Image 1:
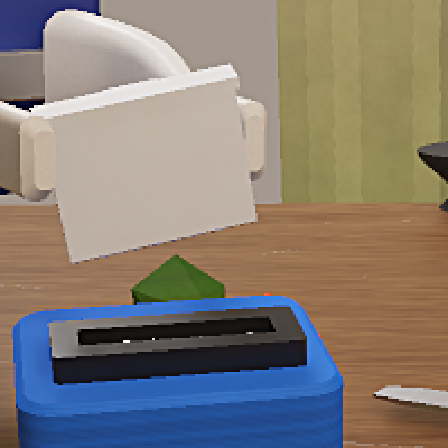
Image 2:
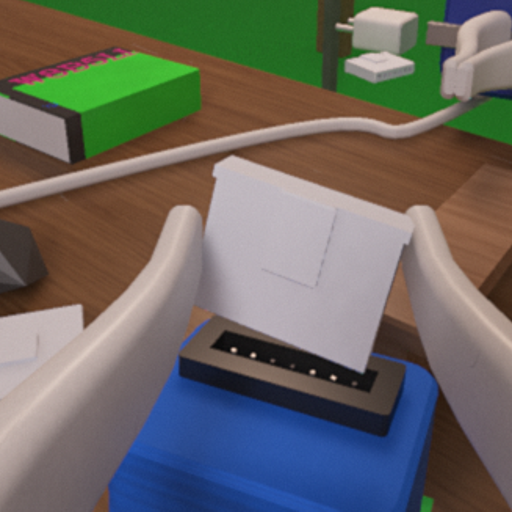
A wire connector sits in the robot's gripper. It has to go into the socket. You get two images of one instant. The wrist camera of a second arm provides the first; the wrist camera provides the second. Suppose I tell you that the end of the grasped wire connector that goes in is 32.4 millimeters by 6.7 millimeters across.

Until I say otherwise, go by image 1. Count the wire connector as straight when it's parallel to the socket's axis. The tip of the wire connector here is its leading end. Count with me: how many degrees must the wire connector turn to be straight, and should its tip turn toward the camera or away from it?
6.0 degrees, toward the camera.
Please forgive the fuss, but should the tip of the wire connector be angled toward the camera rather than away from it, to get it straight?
Yes
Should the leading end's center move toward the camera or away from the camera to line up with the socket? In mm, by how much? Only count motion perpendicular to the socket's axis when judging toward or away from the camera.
11 mm toward
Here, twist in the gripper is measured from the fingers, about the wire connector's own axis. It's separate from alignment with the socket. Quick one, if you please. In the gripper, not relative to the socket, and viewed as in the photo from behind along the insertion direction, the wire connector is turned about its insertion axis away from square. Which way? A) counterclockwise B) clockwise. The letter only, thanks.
B
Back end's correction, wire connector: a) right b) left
a
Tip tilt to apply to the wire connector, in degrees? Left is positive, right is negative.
+8.4°
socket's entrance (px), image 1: (175, 330)
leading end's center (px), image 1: (162, 235)
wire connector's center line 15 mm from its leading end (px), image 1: (146, 155)
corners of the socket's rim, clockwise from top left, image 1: (76, 330), (268, 316), (275, 331), (79, 345)
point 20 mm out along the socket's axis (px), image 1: (172, 216)
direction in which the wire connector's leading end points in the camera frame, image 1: [0.16, 0.88, 0.46]
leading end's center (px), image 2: (279, 329)
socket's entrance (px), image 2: (292, 359)
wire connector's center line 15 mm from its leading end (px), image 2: (299, 252)
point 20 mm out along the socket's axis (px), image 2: (299, 267)
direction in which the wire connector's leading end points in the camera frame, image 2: [-0.24, 0.94, 0.25]
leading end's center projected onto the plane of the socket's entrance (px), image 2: (275, 393)
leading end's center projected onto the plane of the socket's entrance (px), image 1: (164, 308)
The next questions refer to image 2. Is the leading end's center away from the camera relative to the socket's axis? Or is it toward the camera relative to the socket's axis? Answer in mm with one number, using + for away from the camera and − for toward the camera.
-11
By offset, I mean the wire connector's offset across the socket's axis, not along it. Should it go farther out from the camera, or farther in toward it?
Farther out from the camera, 11 mm.
